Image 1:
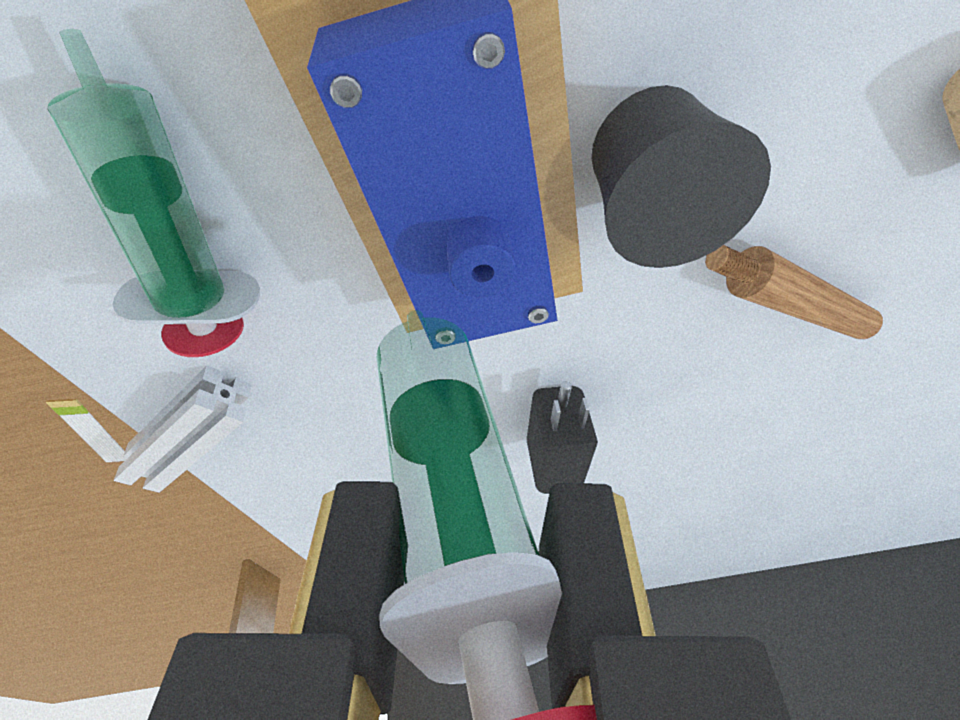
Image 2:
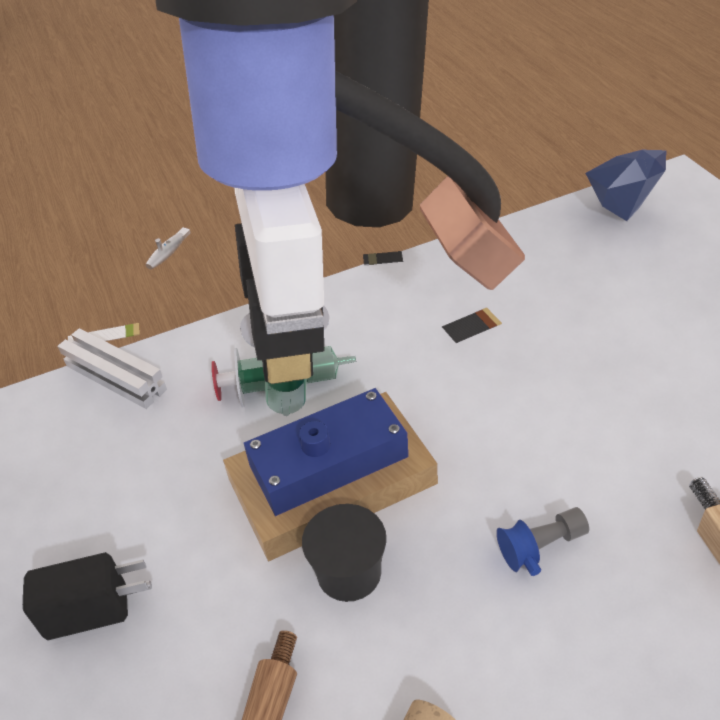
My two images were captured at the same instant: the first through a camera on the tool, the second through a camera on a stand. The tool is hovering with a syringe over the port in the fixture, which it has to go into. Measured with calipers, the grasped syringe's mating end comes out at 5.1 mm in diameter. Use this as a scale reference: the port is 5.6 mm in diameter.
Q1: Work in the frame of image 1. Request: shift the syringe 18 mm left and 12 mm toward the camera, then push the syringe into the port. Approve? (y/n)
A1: No. That move goes the wrong way. Tilt the syringe's rear end 7° left and 6° away from the camera, pivoting on its leading end. Shift the syringe 18 mm right and 12 mm toward the camera. Then push it straight in.
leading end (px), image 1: (415, 316)
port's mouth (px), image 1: (482, 273)
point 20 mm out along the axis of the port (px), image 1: (493, 333)
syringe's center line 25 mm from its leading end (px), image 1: (430, 385)
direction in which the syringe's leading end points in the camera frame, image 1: [-0.23, -0.67, 0.71]
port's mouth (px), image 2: (313, 431)
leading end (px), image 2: (285, 413)
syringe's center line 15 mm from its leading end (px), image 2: (285, 397)
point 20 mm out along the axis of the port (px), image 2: (309, 407)
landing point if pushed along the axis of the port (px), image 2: (286, 413)
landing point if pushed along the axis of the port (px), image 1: (414, 315)
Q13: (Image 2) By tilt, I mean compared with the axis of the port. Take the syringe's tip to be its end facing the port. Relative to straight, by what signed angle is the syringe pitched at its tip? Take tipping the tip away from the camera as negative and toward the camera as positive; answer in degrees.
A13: -7°
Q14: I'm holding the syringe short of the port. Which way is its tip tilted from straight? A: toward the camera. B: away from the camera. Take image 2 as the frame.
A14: B
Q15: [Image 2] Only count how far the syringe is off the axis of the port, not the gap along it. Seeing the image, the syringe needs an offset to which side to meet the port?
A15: The right
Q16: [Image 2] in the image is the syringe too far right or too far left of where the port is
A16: too far left
